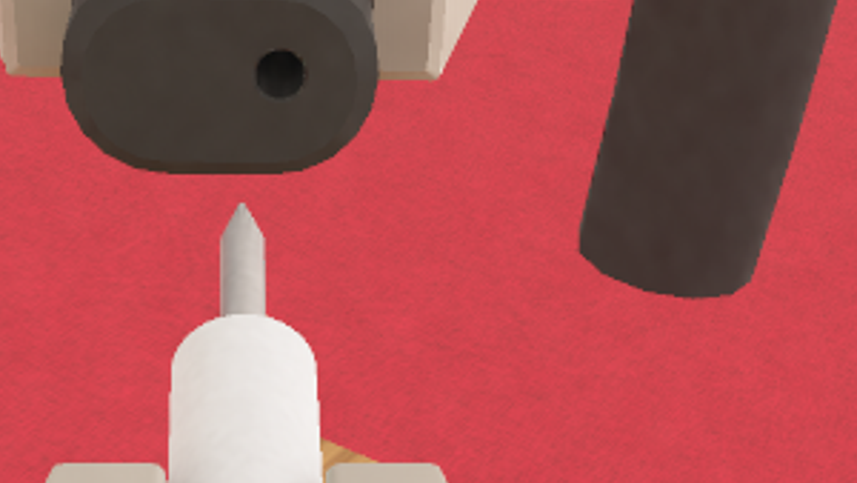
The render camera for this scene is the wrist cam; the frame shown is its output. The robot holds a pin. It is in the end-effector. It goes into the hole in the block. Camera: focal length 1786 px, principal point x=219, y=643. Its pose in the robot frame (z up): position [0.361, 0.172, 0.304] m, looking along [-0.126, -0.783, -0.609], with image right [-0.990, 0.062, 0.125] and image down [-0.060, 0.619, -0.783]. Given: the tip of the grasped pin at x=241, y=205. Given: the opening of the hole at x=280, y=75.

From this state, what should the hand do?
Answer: Swing the pin's back end 9 degrees nearer to the camera, pivoting on its tip. Shift the pin 3 mm to the right. Then slide it straight in.

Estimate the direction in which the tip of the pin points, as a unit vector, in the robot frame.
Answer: [-0.04, -0.99, 0.15]

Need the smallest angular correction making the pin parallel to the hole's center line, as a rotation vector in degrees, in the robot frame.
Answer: [8, -1, -2]

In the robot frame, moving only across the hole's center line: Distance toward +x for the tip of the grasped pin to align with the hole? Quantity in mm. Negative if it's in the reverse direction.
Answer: -2
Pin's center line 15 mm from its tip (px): x=243, y=353
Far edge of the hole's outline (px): x=279, y=99
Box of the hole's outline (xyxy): [255, 51, 304, 99]
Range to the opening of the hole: 13.5 cm
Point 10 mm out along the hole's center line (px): x=280, y=130
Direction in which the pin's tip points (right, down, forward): [0.00, -0.73, 0.68]
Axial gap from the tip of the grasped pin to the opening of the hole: 21 mm
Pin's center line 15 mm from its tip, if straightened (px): x=238, y=318
